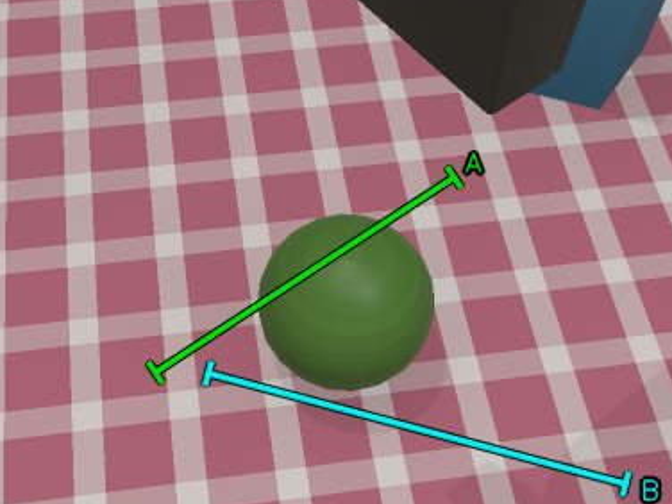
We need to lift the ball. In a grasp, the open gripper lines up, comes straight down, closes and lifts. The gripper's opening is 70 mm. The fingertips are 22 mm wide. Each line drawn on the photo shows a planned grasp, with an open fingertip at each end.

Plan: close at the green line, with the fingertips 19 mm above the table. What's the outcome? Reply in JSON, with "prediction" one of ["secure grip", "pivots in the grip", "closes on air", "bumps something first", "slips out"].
{"prediction": "secure grip"}
